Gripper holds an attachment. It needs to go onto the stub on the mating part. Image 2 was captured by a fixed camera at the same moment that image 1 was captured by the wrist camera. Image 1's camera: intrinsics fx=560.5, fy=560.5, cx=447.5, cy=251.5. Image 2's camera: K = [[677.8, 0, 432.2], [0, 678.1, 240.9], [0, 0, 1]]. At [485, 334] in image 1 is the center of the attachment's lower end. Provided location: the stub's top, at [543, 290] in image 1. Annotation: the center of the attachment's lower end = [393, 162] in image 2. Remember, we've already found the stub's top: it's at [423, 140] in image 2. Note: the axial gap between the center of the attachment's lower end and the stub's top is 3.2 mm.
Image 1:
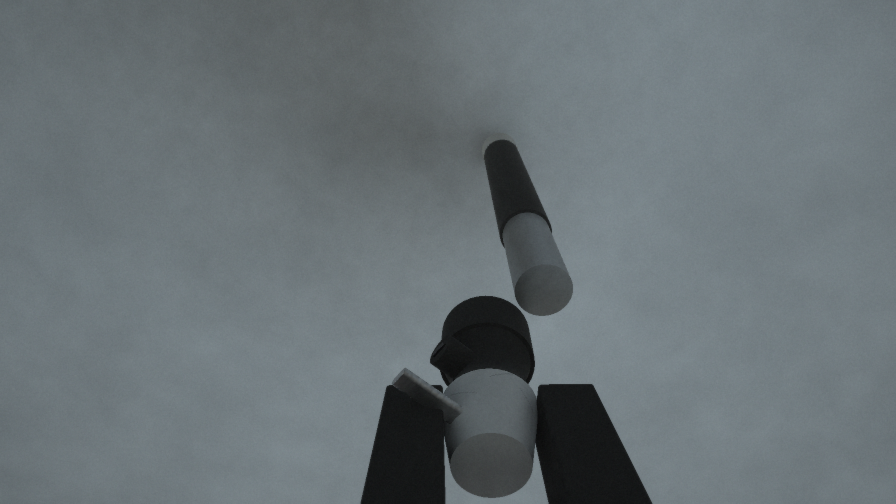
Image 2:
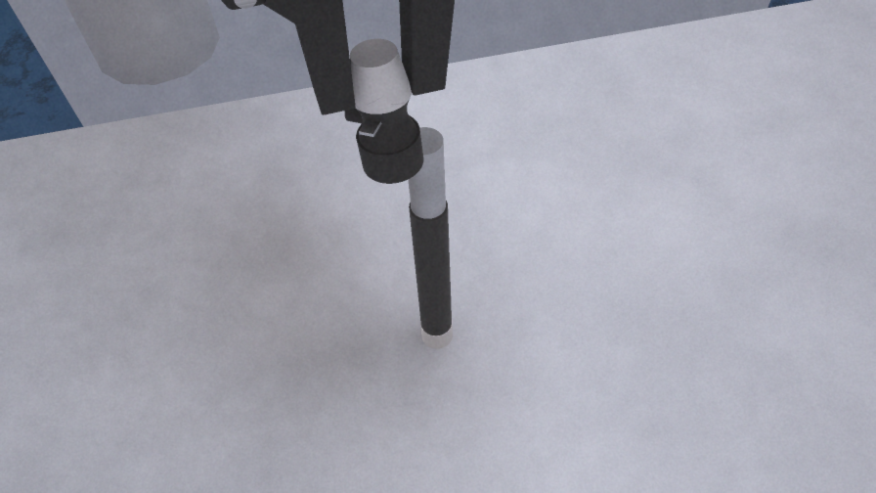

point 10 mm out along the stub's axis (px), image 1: [551, 316]
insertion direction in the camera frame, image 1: [0.01, -0.41, 0.91]
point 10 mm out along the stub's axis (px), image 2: [422, 115]
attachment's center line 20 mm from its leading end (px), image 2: [383, 107]
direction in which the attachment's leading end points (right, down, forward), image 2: [0.09, 0.63, 0.77]
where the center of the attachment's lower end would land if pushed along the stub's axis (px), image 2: [394, 169]
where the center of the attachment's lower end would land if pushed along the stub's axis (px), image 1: [484, 325]
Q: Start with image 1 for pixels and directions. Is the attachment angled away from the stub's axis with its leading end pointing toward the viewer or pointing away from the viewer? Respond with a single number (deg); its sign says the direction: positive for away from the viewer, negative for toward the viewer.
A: 3
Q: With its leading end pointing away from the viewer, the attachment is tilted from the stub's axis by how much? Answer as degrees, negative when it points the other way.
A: 3
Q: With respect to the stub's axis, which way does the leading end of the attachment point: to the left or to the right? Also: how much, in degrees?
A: right, 1 degree
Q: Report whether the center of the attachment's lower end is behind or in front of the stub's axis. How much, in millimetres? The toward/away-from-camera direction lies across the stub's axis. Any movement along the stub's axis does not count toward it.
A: behind, 6 mm
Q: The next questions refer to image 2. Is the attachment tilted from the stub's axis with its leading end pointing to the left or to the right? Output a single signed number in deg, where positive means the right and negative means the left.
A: 2
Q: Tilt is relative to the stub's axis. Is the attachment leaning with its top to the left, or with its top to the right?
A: Top to the left
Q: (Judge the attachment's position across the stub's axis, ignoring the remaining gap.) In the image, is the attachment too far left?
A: Yes
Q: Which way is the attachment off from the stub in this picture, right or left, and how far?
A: Left, 10 mm
